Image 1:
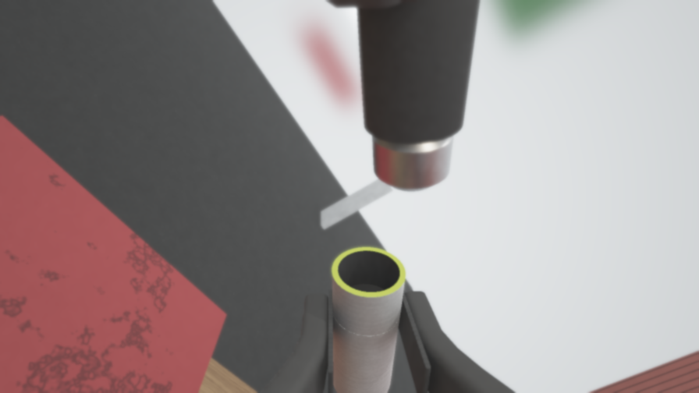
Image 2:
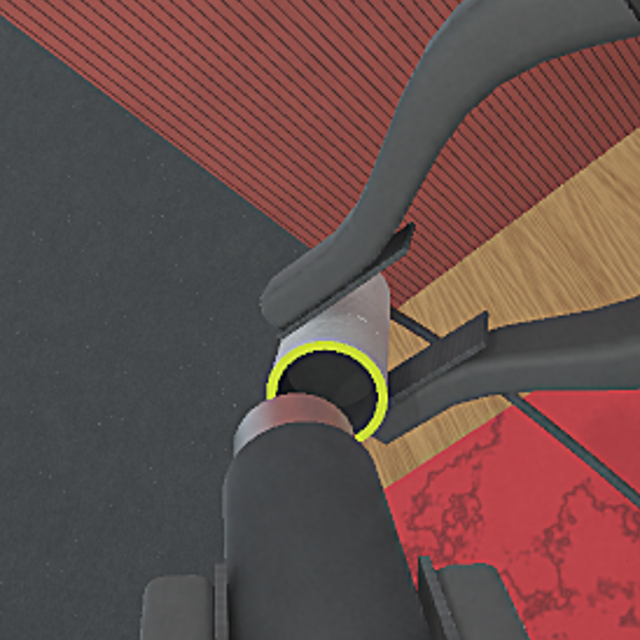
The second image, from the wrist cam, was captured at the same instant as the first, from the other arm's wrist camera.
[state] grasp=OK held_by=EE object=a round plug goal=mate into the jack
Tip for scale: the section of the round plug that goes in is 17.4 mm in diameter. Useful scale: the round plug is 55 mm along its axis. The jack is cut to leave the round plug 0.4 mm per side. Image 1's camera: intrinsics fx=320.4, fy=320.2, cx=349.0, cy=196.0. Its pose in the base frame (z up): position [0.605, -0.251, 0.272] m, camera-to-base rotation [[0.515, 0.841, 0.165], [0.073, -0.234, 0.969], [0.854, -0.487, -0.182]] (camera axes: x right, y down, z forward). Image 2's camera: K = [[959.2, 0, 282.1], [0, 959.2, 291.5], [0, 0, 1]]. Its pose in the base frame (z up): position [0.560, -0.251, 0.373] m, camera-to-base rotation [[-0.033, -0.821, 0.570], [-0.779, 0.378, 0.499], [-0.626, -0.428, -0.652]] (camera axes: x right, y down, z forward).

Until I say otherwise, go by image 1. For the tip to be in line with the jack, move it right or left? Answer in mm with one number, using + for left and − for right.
8.4
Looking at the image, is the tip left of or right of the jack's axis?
Right
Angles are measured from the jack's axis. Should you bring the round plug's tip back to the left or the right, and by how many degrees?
The left, 5°
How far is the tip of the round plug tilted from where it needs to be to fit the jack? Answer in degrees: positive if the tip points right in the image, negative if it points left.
+5°
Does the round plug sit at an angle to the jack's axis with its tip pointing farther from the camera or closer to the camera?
Farther
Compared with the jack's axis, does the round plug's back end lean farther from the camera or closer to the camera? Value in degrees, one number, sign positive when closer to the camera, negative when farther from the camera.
10
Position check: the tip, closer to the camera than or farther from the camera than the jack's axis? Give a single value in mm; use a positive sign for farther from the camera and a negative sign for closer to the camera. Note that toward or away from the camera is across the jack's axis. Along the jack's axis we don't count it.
-1.5
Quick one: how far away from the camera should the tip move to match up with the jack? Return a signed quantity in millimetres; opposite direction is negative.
1.5
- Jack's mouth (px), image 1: [368, 269]
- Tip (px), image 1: [410, 176]
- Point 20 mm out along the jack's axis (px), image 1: [373, 210]
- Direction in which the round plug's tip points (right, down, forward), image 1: [0.09, 0.80, 0.60]
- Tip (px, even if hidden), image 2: [292, 440]
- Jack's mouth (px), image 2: [326, 396]
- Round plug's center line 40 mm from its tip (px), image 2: [324, 622]
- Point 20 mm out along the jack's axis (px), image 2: [317, 452]
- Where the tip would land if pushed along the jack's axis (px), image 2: [312, 354]
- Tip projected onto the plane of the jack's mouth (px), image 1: [397, 276]
